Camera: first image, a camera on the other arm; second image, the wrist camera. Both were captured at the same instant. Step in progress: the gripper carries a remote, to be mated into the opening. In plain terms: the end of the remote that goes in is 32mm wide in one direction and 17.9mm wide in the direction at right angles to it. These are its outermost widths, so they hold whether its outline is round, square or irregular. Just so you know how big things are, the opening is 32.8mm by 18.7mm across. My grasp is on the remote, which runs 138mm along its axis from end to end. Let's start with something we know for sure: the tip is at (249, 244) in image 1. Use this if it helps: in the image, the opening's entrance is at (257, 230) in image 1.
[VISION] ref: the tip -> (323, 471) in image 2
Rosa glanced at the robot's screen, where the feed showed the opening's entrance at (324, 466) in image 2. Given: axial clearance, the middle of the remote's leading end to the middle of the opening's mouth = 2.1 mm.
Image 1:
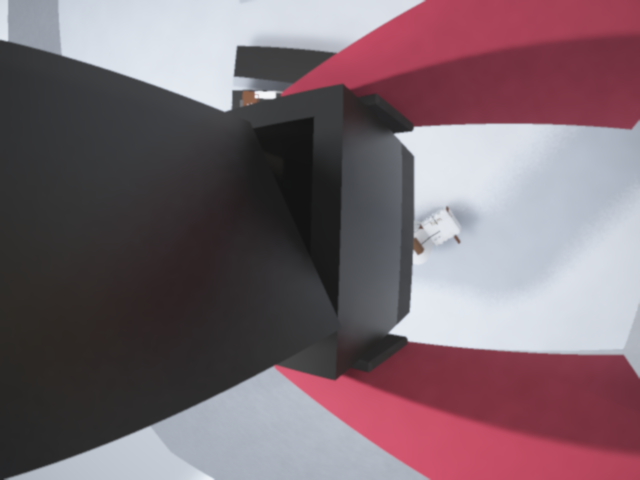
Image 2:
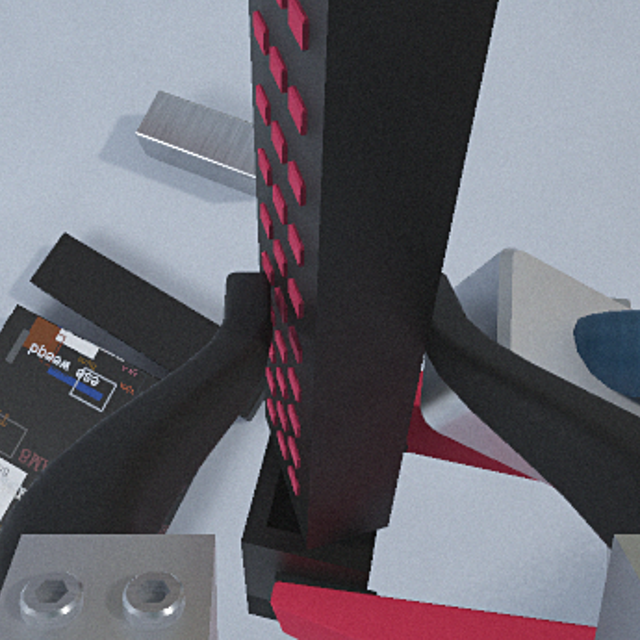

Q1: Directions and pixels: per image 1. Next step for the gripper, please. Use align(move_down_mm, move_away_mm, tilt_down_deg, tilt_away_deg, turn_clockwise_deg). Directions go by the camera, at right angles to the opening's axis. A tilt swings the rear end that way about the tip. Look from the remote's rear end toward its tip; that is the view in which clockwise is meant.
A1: align(-2.2, 0.2, 0, 0, 30)

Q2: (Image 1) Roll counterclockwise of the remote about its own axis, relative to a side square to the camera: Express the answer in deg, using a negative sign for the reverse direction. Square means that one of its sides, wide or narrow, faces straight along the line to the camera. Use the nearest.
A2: 26

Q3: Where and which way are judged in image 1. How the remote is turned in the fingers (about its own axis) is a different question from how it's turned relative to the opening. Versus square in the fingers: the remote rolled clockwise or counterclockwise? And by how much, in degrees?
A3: Counterclockwise, 15 deg
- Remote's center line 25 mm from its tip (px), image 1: (83, 250)
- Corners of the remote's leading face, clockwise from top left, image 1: (191, 189), (252, 133), (335, 320), (252, 354)
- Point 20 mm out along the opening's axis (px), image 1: (142, 227)
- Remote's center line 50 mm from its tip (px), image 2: (332, 343)
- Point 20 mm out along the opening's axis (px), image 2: (327, 422)
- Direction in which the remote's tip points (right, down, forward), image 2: [0.03, 0.68, 0.74]
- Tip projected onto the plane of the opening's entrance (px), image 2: (323, 475)
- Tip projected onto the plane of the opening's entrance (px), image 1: (258, 244)

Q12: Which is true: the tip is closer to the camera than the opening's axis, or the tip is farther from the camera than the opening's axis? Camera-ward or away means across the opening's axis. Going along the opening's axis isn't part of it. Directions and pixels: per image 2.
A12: Closer

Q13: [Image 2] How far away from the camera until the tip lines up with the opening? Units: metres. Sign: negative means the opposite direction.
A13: 0.0022
